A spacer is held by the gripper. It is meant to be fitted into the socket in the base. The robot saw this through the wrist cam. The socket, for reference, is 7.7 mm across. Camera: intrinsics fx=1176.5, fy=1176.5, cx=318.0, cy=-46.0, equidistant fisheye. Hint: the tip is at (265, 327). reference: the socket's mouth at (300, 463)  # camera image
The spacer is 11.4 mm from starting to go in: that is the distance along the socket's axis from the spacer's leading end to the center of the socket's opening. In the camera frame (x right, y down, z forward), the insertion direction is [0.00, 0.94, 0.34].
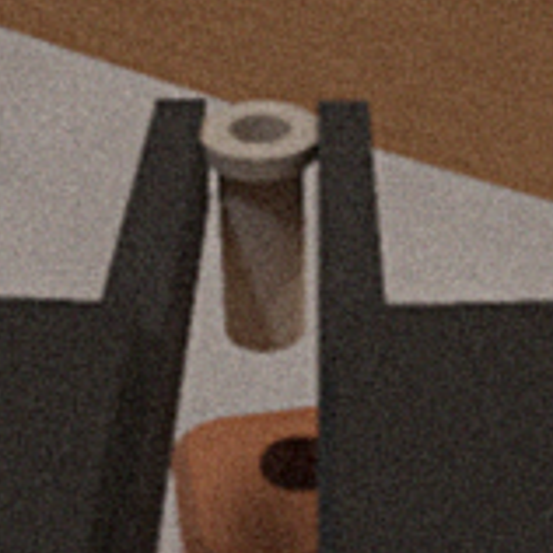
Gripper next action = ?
Shift the spacer 3 mm right and 6 mm towards the camera. Then slide it straight in.
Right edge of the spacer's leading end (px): (305, 327)
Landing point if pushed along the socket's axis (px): (267, 419)
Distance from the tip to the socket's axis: 7 mm
